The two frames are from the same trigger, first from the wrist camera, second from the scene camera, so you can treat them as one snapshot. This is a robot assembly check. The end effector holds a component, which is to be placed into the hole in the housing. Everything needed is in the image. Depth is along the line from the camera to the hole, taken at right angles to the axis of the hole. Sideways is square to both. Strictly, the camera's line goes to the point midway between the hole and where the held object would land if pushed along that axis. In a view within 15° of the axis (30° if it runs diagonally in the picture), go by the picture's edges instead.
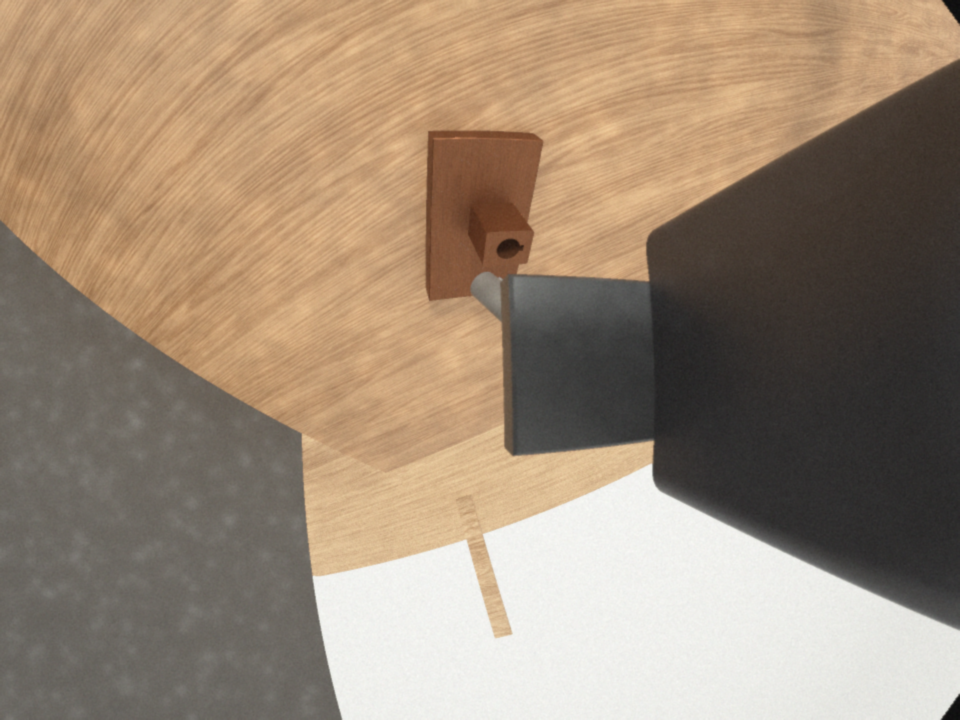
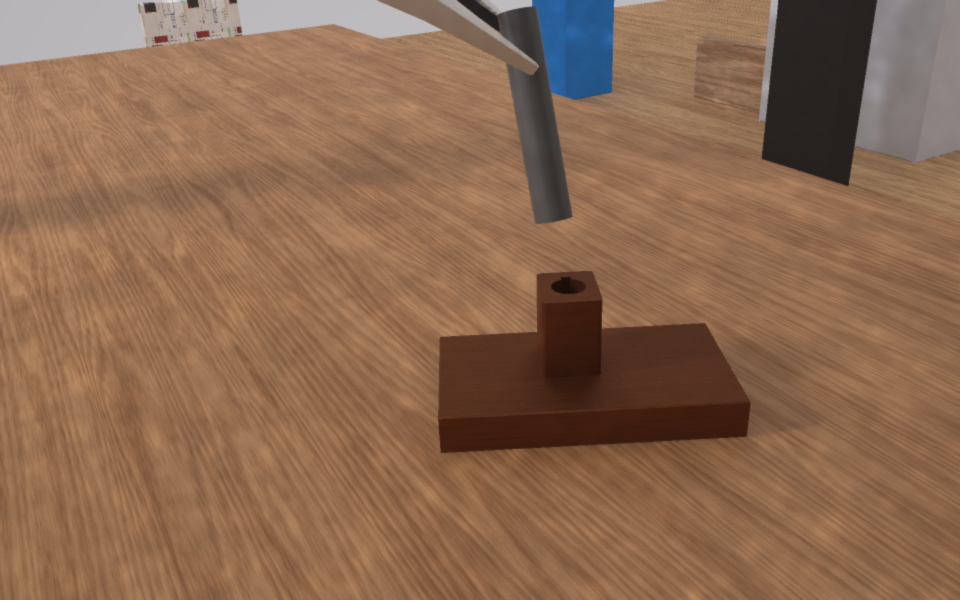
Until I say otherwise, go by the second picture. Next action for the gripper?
Swing the component's tail end 10° to the right and 15° nearer to the camera, pivoting on its tip. Shift the component 6.0 mm to the right and 30.8 mm further from the camera. Then guide it straight in.

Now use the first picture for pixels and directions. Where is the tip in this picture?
(483, 285)

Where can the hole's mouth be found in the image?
(508, 248)

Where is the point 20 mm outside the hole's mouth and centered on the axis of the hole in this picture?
(519, 268)

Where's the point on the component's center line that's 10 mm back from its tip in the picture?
(494, 295)

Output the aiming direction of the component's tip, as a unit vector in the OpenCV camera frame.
[-0.51, -0.60, 0.61]

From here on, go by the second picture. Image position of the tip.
(553, 219)

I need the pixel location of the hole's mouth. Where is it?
(568, 286)

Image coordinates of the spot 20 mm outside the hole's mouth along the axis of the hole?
(568, 244)

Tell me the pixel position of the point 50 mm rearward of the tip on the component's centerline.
(530, 89)

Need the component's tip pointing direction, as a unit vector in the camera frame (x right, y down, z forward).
[0.19, 0.97, 0.18]

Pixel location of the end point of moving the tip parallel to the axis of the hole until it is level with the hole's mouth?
(554, 318)

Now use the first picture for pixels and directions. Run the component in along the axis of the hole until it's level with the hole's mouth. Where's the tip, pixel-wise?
(462, 238)

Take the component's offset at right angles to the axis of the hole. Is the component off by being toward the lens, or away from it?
Toward the lens, 22.8 mm.

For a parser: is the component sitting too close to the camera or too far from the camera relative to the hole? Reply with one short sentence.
It is too close to the camera.
